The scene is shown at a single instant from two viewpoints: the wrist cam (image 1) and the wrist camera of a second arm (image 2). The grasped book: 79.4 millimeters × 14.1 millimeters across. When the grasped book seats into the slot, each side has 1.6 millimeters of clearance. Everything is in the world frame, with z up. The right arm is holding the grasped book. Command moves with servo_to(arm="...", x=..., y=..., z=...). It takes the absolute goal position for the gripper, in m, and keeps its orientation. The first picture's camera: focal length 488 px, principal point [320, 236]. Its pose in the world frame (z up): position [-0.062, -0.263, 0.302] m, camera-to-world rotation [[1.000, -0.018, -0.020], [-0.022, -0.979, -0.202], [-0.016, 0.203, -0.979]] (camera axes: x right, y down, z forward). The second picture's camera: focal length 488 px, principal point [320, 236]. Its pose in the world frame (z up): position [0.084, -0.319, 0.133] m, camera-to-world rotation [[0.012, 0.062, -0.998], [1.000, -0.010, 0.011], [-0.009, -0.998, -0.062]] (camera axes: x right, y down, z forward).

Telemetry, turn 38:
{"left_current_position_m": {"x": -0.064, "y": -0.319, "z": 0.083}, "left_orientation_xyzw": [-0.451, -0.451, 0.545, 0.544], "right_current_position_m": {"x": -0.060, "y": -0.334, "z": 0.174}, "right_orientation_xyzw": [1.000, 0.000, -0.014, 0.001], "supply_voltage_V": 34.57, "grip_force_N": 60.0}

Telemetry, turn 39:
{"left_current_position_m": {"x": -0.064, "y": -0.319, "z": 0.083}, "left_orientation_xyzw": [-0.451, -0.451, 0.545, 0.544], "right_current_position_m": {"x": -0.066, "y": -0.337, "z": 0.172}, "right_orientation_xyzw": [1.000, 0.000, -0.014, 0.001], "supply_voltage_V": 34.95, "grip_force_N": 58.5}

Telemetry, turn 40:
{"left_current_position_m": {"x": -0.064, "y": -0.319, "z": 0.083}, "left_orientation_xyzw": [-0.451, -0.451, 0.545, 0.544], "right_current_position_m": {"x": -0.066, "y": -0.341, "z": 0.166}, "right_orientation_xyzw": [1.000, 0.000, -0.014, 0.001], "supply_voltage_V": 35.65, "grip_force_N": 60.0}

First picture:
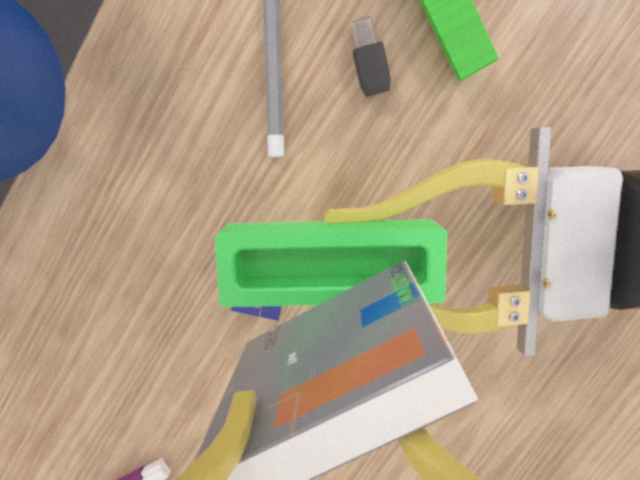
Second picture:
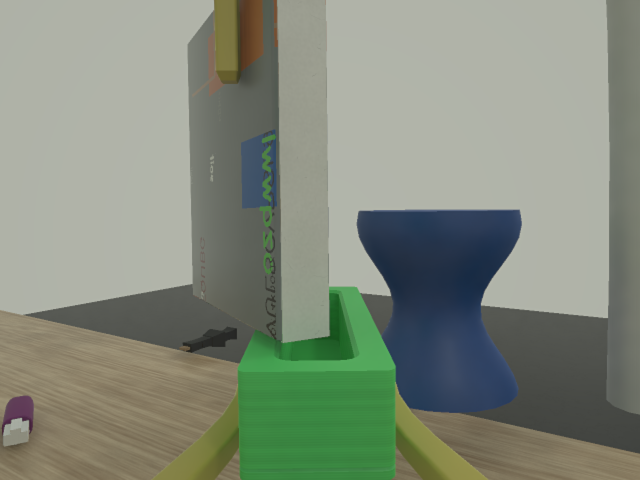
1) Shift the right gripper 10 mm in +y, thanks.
servo_to(arm="right", x=-0.066, y=-0.331, z=0.166)

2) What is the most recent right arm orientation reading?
[1.000, 0.000, -0.014, 0.001]
